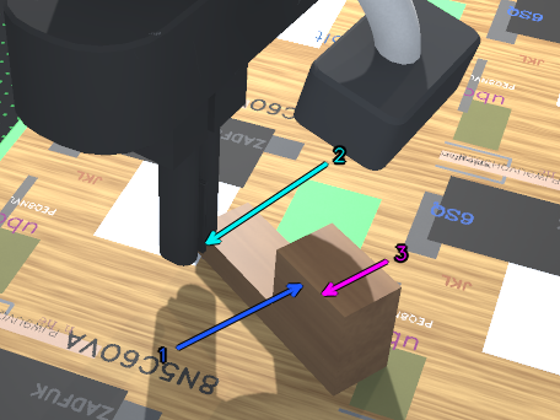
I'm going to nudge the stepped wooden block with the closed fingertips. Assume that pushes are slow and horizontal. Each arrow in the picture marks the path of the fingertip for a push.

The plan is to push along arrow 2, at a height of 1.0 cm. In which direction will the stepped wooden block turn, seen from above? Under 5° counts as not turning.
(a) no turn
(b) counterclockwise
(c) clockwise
b
